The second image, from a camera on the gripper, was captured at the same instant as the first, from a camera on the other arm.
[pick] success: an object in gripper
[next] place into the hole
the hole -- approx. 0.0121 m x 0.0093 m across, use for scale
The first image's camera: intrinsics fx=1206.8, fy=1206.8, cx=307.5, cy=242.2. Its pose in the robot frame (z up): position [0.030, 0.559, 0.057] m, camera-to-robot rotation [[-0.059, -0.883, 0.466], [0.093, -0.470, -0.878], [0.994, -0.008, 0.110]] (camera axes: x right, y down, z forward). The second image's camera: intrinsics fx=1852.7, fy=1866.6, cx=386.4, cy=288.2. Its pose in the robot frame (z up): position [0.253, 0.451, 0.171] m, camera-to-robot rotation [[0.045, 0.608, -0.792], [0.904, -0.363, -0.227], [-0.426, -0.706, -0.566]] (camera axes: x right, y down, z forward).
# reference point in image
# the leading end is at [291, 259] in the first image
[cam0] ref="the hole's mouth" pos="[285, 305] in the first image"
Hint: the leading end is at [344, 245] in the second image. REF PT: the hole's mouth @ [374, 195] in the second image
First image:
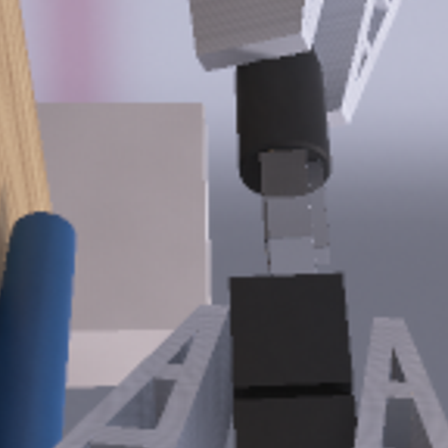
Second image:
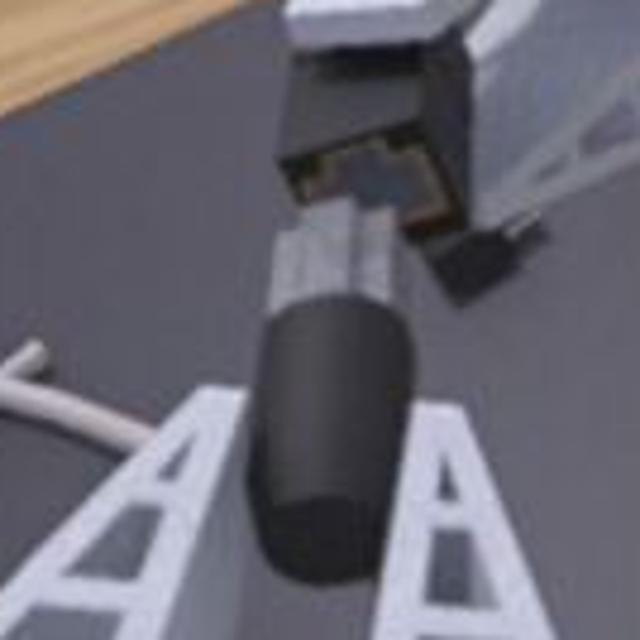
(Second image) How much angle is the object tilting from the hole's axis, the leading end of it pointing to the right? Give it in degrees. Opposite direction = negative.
-1

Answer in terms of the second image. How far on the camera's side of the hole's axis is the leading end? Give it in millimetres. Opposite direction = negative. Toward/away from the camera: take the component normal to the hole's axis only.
0.3
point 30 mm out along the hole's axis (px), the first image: [274, 133]
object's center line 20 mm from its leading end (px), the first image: [283, 145]
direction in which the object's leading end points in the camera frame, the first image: [0.06, 0.85, -0.53]
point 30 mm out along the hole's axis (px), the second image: [355, 400]
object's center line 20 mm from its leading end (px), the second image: [335, 384]
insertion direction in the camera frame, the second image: [0.05, -0.64, 0.77]
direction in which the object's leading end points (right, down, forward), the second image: [0.02, -0.63, 0.77]
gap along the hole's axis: 8.8 mm
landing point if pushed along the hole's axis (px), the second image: [350, 190]
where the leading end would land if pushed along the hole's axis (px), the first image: [294, 312]

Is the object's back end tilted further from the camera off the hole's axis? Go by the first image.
no

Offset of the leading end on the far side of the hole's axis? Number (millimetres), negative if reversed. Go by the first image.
2.1

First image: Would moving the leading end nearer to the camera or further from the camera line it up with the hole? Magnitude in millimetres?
2.1 mm nearer
